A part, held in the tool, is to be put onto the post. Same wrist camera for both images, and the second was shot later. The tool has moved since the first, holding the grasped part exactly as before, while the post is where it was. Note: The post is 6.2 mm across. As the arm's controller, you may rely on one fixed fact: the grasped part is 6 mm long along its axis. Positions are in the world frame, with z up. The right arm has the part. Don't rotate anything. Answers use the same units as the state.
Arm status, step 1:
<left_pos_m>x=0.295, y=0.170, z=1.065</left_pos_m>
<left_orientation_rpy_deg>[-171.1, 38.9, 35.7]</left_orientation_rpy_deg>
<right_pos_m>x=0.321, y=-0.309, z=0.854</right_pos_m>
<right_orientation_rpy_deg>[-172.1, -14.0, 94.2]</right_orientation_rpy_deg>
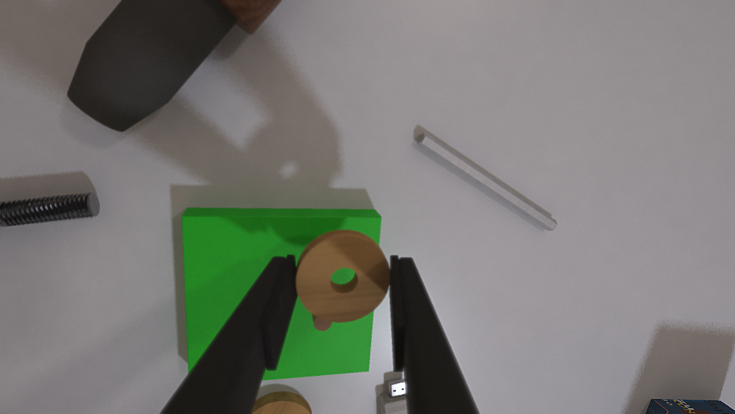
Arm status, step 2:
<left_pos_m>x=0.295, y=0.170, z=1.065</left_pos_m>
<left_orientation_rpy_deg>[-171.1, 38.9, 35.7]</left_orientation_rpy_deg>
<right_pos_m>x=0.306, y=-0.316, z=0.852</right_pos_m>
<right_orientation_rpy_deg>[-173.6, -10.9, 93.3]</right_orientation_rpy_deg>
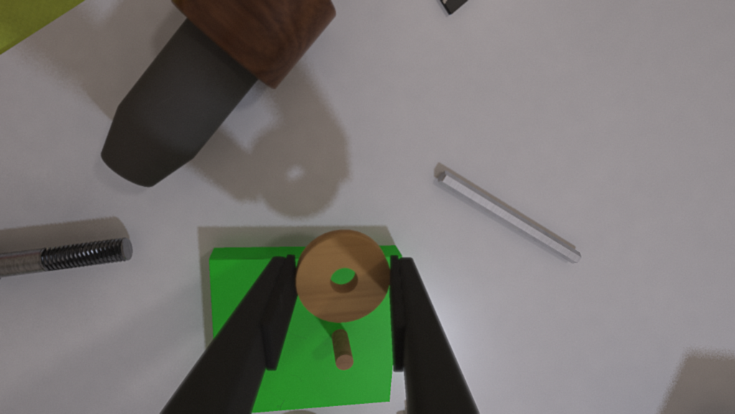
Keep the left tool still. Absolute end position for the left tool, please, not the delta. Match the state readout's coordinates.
x=0.295, y=0.170, z=1.065
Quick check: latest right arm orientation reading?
[-173.6, -10.9, 93.3]
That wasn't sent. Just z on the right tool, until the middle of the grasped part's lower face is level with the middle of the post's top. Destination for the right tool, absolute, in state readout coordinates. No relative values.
x=0.306, y=-0.316, z=0.849
